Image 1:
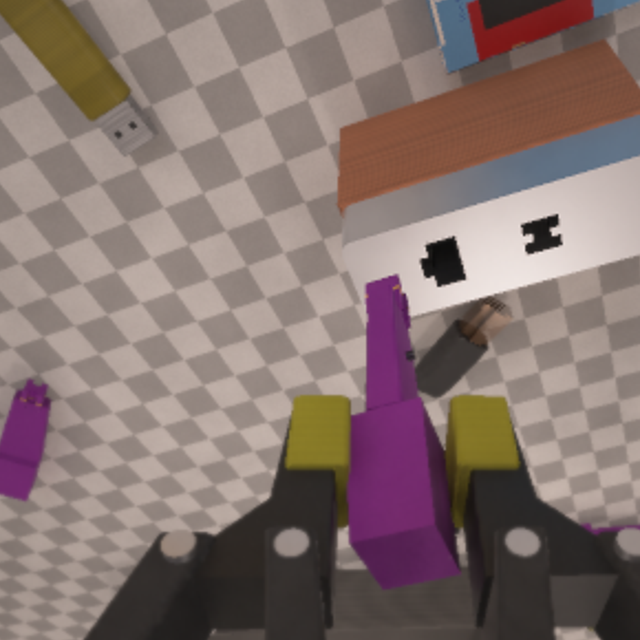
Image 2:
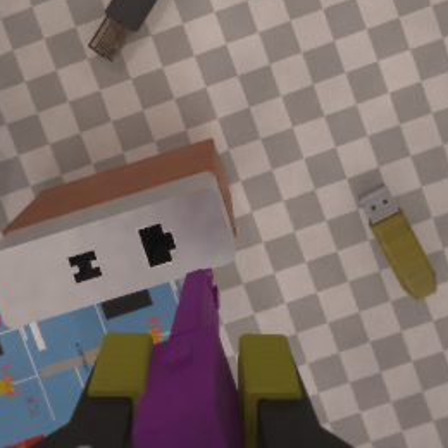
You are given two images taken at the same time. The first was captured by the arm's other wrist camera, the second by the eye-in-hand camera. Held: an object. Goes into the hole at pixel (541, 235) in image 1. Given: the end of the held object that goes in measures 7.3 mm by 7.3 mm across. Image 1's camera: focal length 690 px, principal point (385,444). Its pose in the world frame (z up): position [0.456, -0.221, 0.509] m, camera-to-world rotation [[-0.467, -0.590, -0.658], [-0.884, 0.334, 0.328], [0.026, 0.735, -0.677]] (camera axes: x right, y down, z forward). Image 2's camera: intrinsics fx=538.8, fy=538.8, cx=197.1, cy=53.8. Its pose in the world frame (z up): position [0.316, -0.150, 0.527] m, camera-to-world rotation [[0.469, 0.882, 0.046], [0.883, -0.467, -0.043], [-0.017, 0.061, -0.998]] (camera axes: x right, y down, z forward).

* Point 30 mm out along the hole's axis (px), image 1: (569,315)
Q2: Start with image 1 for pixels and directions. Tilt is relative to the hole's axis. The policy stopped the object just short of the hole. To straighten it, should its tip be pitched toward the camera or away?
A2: Its tip should be pitched away from the camera.
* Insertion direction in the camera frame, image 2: [0.02, -0.06, 1.00]
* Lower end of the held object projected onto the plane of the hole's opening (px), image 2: (202,257)
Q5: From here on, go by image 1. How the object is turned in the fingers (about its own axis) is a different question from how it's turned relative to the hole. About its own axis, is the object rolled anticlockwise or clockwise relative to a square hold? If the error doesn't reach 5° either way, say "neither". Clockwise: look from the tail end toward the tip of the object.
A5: Anticlockwise
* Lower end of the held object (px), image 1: (386,291)
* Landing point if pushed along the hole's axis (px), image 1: (384,249)
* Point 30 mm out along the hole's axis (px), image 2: (57,321)
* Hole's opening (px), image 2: (84,266)
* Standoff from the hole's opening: 16.3 mm
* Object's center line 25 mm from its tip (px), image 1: (393,373)
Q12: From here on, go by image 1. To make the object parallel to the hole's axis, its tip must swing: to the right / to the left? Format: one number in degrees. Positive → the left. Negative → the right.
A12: 0
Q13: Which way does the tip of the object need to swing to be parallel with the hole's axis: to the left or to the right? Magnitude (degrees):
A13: 0°
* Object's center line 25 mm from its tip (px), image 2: (199,331)
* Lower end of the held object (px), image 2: (202,283)
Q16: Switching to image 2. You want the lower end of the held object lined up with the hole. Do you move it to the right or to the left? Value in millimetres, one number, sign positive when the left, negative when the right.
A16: +33.7
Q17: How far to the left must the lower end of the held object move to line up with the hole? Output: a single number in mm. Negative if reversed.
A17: +33.7
